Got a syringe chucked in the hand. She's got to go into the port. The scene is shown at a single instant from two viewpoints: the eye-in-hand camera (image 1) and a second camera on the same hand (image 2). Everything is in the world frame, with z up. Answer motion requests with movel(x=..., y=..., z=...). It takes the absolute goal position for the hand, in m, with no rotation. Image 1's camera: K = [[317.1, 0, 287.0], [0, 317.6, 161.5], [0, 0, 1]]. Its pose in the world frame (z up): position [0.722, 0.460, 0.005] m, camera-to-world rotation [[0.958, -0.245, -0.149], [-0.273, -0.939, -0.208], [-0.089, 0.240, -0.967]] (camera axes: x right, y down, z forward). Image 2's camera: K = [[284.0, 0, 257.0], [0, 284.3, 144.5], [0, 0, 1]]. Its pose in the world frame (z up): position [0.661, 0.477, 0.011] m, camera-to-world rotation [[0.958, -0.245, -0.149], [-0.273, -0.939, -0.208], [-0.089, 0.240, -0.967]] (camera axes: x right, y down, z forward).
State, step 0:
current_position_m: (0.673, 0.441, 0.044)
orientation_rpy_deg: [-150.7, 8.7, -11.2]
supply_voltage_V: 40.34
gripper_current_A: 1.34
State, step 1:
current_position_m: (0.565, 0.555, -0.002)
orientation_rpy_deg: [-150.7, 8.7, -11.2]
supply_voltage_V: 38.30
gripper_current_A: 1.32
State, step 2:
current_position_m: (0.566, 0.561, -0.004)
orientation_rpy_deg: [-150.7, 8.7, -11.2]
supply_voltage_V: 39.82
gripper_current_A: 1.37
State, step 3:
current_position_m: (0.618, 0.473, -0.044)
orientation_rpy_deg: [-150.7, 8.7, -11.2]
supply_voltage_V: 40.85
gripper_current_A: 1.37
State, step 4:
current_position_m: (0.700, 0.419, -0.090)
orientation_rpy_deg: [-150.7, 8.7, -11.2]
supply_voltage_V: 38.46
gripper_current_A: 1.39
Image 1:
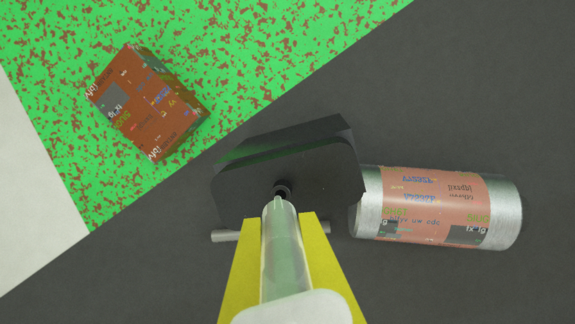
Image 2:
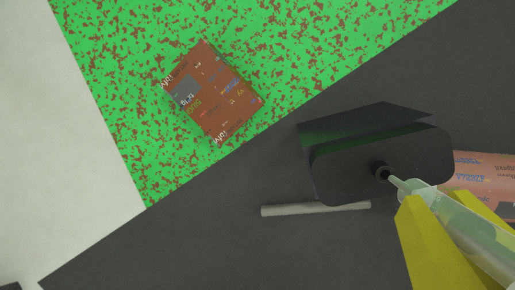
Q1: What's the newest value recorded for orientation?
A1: [-150.7, 8.7, -11.2]
